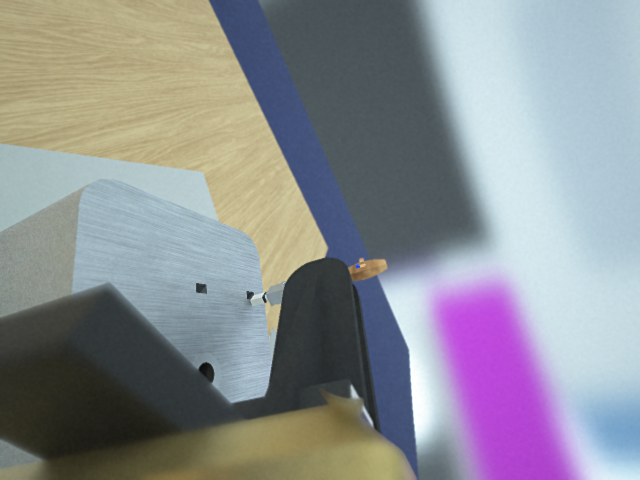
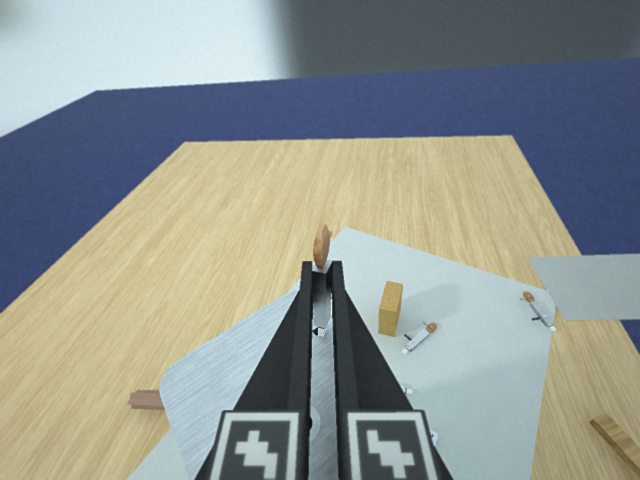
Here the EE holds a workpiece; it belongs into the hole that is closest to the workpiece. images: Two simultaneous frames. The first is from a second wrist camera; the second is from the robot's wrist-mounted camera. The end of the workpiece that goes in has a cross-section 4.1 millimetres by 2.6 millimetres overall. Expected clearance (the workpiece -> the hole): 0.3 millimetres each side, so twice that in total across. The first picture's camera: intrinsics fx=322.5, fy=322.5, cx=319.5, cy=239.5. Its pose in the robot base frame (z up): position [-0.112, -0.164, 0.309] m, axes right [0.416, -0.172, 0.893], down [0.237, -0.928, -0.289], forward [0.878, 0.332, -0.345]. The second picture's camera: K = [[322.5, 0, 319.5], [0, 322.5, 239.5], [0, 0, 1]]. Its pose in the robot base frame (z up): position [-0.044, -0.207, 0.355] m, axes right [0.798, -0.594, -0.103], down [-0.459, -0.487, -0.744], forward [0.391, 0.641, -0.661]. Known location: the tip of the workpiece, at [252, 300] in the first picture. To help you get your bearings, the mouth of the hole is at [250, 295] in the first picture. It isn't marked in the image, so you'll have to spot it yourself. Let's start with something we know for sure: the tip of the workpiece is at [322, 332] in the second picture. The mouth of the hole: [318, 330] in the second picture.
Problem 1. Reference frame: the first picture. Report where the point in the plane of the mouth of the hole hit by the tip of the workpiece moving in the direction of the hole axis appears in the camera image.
[251, 301]
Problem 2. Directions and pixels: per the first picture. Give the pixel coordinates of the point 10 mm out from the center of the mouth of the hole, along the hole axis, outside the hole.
[272, 289]
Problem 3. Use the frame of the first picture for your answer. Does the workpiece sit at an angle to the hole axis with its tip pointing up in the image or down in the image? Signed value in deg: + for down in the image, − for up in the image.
0
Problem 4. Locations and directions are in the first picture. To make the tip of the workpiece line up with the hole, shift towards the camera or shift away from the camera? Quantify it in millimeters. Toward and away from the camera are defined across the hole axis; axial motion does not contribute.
0.0 mm
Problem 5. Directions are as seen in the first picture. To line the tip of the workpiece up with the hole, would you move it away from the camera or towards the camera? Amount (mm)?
0.0 mm
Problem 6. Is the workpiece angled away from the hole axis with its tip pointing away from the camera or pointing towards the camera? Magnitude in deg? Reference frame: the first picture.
towards, 9°
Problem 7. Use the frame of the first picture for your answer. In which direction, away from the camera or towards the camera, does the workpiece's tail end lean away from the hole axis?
away
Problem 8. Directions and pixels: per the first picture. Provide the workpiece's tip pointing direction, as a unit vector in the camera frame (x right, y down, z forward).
[-0.94, 0.29, 0.20]
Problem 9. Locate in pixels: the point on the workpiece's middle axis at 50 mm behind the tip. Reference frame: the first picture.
[379, 265]
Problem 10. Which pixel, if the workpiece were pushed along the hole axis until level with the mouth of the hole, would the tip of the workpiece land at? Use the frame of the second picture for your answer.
[322, 333]
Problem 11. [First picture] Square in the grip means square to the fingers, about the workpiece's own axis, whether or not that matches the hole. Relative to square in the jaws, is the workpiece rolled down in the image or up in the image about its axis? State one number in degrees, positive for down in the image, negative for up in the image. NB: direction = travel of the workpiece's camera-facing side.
-18
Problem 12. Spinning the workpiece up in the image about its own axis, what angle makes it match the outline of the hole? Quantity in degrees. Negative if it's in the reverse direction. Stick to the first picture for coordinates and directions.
35
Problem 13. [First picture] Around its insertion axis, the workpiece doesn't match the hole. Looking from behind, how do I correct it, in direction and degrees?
Clockwise by 35°
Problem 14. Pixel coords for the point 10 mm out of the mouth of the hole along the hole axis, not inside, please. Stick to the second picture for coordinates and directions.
[315, 316]
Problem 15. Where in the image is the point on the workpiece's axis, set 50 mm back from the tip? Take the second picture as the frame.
[321, 233]
